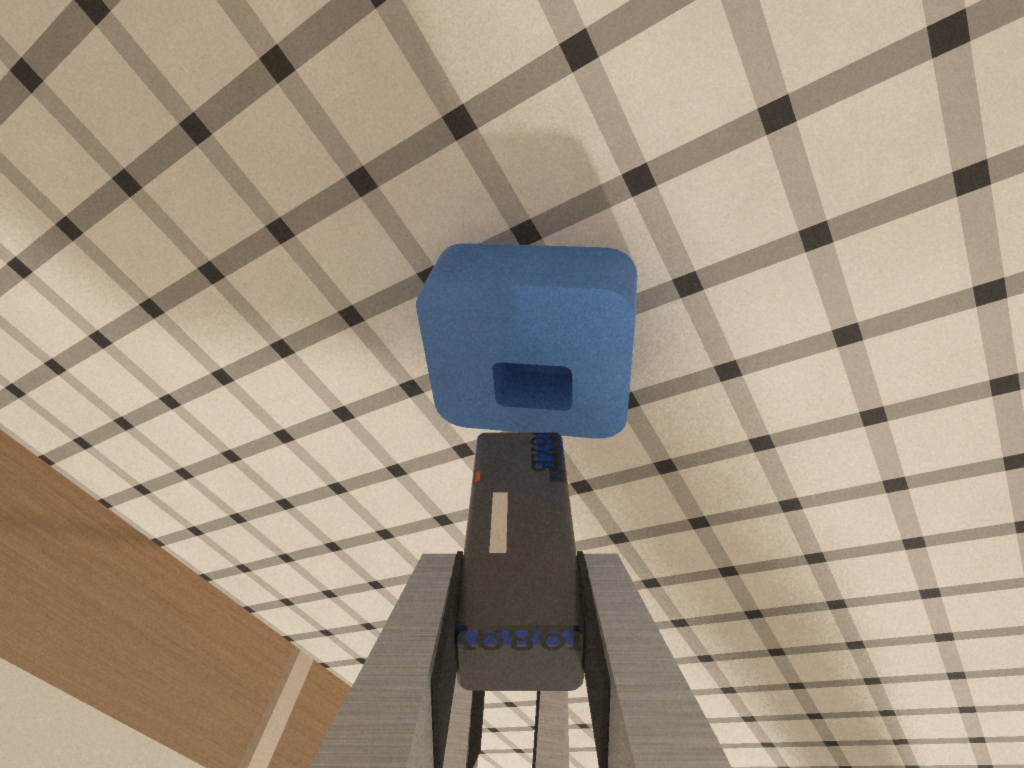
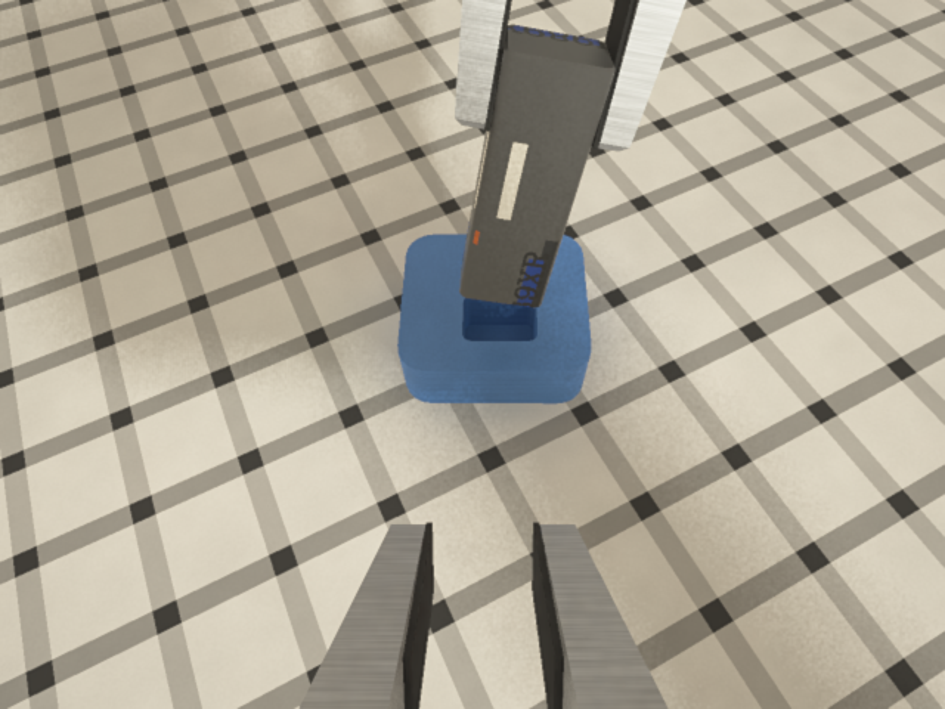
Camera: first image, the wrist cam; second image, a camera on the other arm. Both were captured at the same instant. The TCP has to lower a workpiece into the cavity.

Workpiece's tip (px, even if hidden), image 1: (519, 457)
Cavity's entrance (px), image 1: (532, 387)
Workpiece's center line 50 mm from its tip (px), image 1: (520, 592)
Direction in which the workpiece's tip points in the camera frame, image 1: [0.01, -0.44, 0.90]
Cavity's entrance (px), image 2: (499, 317)
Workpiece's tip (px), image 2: (500, 284)
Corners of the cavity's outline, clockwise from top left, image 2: (463, 295), (536, 295), (538, 340), (461, 340)
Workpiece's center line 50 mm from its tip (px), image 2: (540, 120)
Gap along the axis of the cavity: 24 mm
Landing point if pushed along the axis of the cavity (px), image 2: (499, 330)
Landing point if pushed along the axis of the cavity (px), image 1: (533, 399)
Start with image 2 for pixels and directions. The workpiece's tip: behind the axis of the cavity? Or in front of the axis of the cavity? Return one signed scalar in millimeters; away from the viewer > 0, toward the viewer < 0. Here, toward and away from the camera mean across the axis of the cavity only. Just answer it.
-5
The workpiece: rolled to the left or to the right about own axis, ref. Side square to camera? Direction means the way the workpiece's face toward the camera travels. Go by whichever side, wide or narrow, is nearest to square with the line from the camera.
Right
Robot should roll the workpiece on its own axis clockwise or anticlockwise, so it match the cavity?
anticlockwise
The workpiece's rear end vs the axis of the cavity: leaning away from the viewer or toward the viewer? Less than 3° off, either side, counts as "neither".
Away
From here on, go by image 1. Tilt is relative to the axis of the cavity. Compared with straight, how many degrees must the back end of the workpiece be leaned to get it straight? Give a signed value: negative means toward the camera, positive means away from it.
+16°
